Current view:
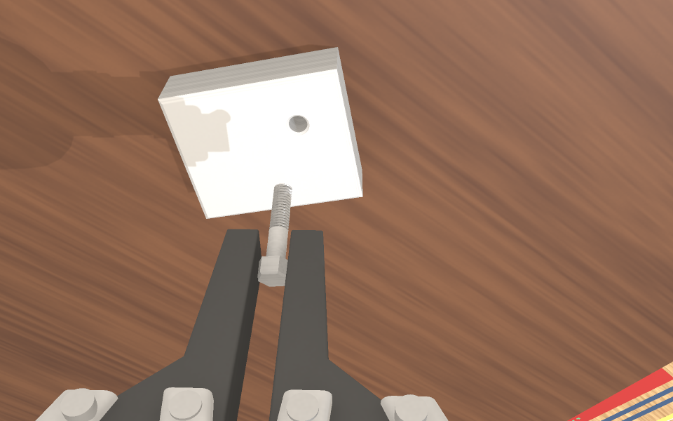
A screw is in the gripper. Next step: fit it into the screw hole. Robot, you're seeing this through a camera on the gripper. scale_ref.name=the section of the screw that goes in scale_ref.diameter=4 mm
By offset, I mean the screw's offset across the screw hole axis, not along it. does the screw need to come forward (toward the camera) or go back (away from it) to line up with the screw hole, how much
back, 1.4 mm

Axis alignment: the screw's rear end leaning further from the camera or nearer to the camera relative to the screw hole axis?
Further

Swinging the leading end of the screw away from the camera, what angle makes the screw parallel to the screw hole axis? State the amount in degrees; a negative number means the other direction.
20.2

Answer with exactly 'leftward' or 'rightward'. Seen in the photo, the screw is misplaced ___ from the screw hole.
leftward

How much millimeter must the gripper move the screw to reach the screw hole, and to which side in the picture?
1.2 mm to the right
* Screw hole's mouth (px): (297, 125)
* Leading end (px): (283, 188)
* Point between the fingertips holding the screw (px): (276, 249)
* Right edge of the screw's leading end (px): (292, 189)
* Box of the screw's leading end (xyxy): [273, 182, 292, 193]
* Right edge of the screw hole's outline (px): (307, 126)
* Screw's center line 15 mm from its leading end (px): (276, 250)
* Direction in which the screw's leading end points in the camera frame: [0.04, -0.85, 0.53]
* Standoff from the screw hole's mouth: 29.8 mm
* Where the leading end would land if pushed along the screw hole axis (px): (293, 119)
